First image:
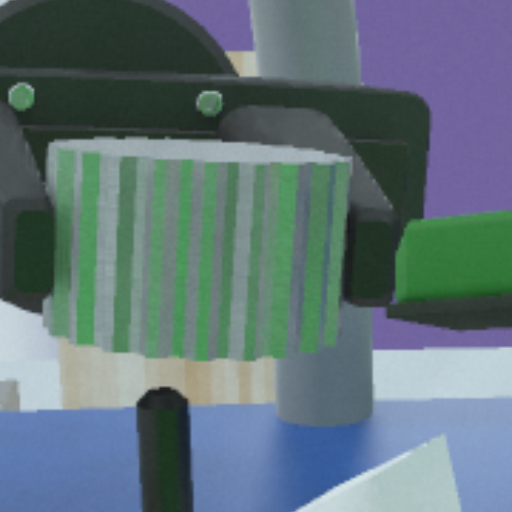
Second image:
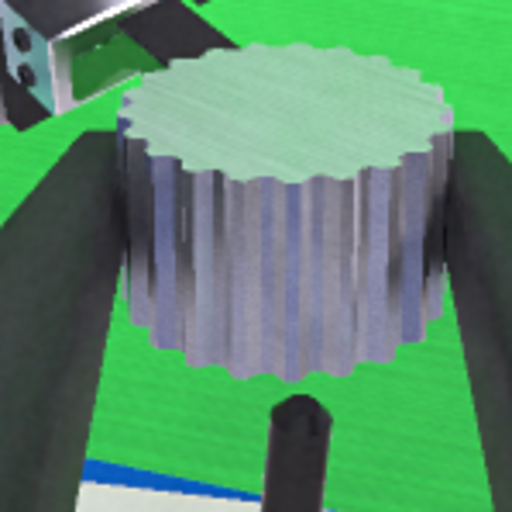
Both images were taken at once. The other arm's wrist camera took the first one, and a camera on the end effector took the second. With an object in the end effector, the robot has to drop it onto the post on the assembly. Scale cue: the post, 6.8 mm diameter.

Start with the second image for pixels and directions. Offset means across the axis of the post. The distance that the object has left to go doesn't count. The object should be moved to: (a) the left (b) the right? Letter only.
b
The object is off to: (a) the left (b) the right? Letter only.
a
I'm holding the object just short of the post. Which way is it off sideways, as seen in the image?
Left.
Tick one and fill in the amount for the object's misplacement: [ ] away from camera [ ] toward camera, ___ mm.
Away from camera, 7.5 mm
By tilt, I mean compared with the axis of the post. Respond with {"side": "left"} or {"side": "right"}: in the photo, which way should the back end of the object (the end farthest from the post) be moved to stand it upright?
{"side": "right"}
